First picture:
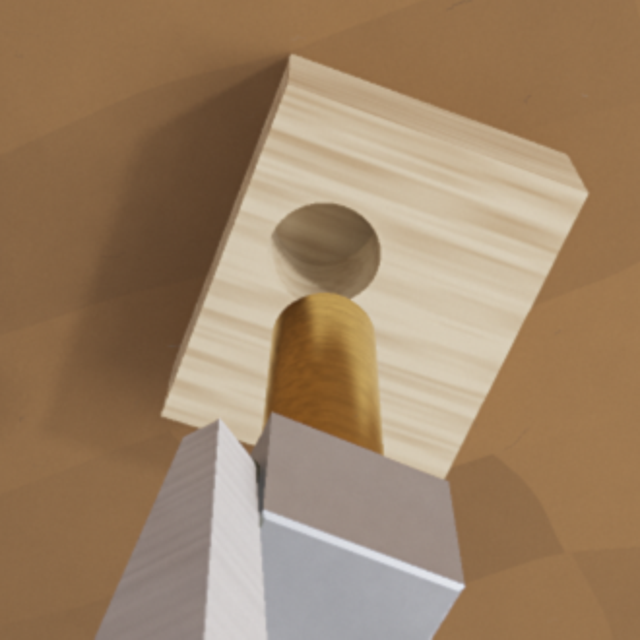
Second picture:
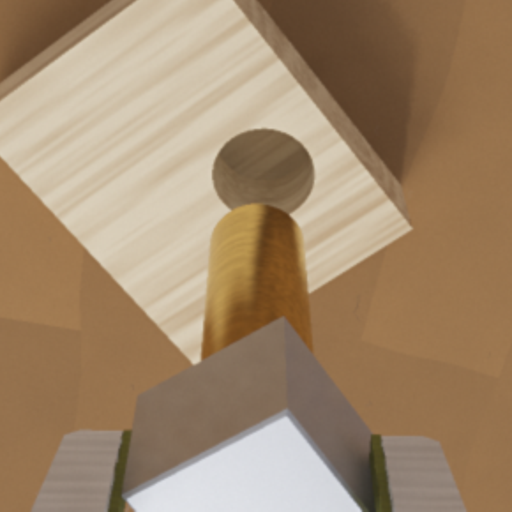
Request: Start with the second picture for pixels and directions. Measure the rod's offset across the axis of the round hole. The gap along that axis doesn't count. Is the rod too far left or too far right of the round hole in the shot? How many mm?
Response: Left, 1.0 mm

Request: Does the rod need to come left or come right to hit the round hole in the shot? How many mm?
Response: Right, 1.0 mm

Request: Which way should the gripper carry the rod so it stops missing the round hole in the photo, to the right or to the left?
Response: It should carry it to the right.
